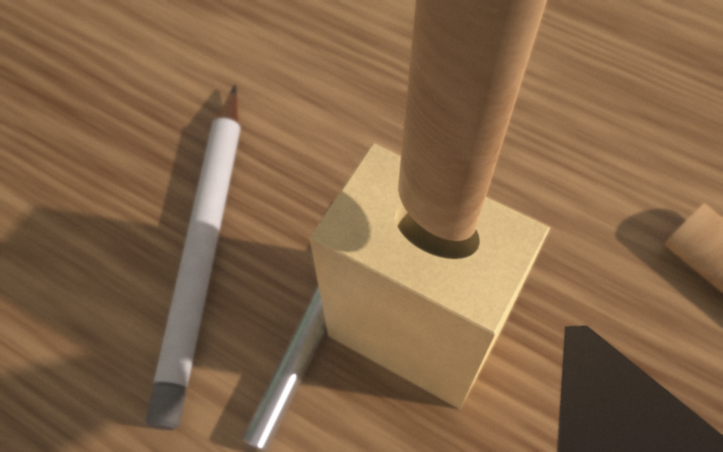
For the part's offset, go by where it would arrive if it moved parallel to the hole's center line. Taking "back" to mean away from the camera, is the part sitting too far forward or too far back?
too far forward
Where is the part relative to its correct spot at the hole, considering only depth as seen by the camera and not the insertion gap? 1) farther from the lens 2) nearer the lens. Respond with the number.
2
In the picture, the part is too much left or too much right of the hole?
Too much left
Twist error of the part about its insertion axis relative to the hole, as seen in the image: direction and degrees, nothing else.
clockwise 19°
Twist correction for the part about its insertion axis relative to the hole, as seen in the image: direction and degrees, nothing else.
counterclockwise 19°
